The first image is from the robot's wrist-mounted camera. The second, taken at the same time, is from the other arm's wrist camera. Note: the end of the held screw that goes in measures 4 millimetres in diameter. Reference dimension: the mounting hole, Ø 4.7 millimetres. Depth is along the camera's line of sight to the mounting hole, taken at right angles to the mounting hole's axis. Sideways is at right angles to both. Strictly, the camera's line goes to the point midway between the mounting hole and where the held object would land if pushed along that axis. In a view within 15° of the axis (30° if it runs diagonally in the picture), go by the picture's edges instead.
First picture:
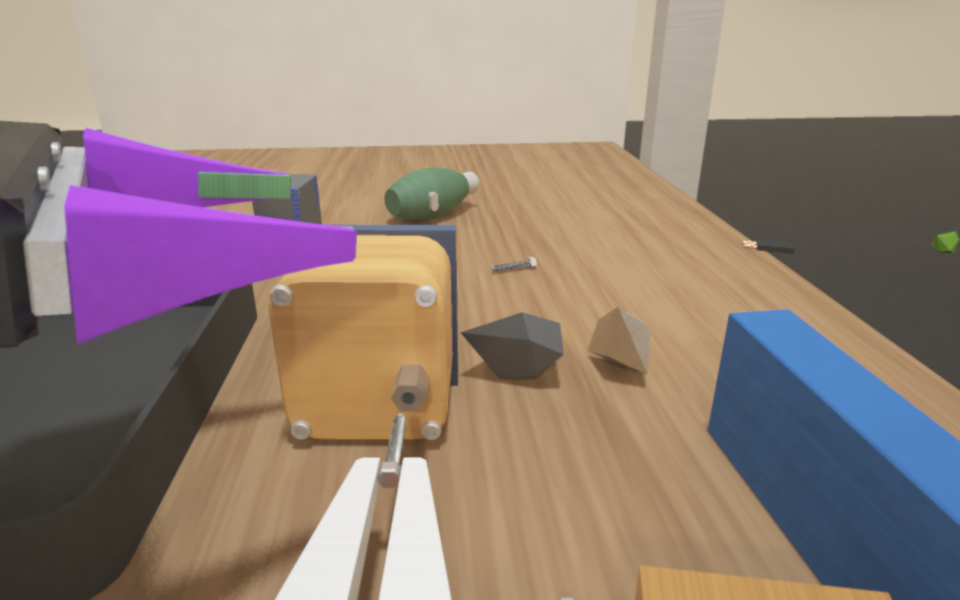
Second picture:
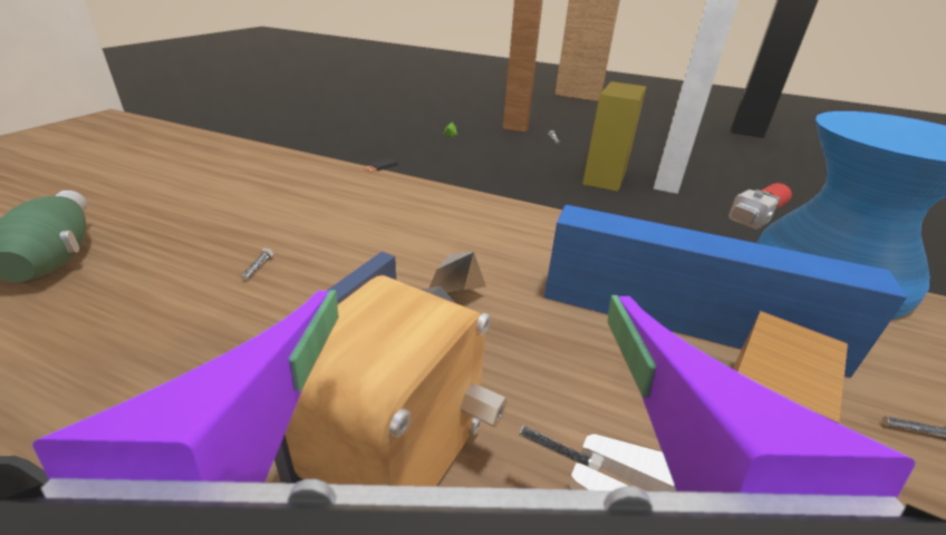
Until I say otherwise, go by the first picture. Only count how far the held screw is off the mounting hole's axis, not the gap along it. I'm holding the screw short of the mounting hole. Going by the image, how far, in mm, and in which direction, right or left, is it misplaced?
1.2 mm, left
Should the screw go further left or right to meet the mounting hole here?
right
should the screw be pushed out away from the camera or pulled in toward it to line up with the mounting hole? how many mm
pulled in toward the camera, 1.7 mm
